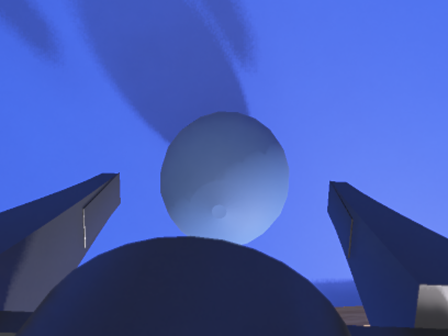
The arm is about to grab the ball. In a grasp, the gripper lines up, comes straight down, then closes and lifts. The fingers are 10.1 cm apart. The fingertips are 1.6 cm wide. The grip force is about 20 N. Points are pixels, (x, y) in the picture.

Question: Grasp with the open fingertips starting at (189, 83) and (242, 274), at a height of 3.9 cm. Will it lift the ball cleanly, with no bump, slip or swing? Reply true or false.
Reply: true
